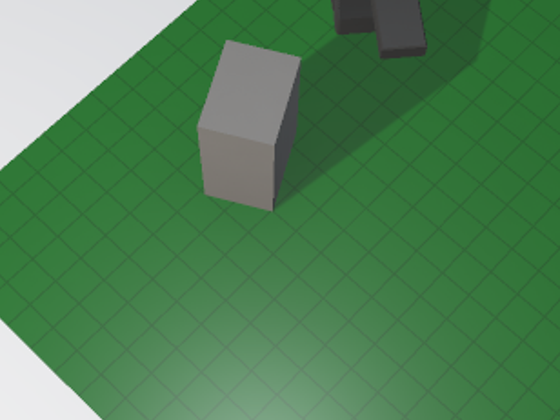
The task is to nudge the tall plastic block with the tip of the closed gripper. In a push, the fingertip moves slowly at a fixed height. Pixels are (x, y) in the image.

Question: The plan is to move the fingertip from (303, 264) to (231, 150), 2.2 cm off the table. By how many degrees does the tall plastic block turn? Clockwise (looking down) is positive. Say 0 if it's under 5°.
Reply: 34
